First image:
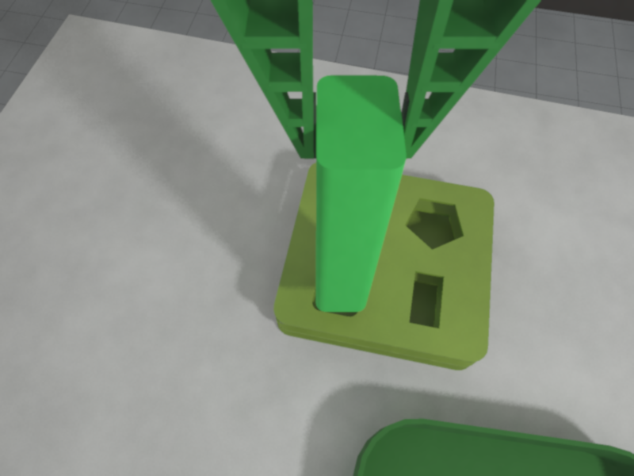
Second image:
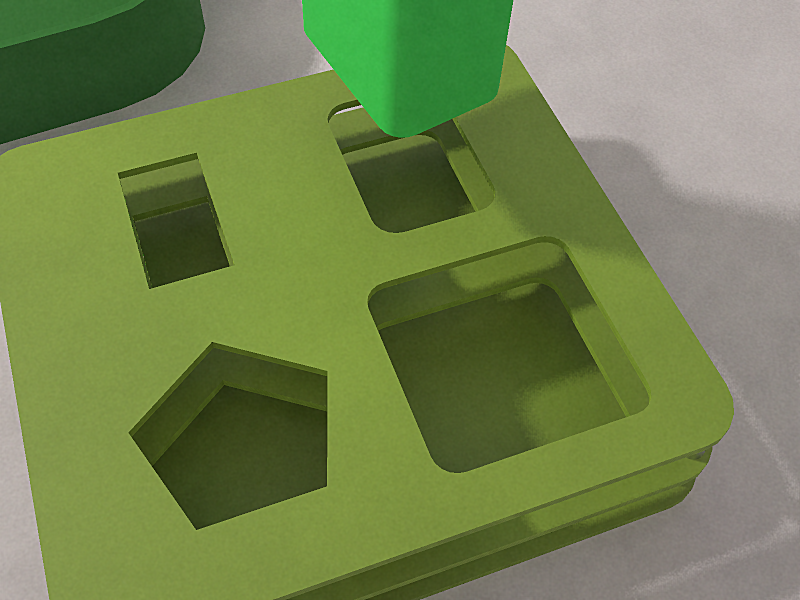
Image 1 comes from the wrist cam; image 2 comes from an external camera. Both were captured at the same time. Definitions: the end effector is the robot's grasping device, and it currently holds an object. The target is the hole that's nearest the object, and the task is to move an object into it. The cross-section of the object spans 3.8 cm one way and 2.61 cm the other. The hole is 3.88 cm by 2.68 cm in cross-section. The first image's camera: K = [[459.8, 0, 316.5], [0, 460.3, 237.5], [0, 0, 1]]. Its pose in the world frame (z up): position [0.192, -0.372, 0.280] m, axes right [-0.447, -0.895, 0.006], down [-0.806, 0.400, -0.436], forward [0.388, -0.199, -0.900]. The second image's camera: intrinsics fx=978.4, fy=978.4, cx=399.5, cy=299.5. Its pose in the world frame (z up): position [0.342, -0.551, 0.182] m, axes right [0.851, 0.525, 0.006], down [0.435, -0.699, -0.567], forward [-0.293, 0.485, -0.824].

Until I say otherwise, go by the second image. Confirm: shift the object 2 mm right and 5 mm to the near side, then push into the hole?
No. Tilt the object's back end 2° to the far side, pivoting on its tip. Roll it 12° clockwise, as seen from its back end. Then make that move, and slide it straight in.
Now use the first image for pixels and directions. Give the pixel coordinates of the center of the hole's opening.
[339, 282]
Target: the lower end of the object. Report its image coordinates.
[340, 277]
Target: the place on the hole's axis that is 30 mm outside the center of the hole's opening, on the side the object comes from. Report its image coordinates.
[342, 261]
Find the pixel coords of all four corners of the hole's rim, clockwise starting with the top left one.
[323, 248], [367, 256], [357, 318], [310, 309]
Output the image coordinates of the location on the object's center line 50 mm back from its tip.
[345, 231]
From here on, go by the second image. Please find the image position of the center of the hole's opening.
[409, 154]
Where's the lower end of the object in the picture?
[399, 56]
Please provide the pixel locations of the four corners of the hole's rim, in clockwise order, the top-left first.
[321, 108], [434, 79], [503, 203], [380, 238]
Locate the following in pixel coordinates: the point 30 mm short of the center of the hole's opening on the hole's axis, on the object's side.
[411, 44]
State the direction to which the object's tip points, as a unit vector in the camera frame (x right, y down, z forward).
[-0.03, 0.53, 0.85]
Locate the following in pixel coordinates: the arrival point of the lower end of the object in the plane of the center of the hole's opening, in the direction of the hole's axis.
[398, 135]
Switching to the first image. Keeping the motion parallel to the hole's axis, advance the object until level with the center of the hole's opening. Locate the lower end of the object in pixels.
[338, 291]
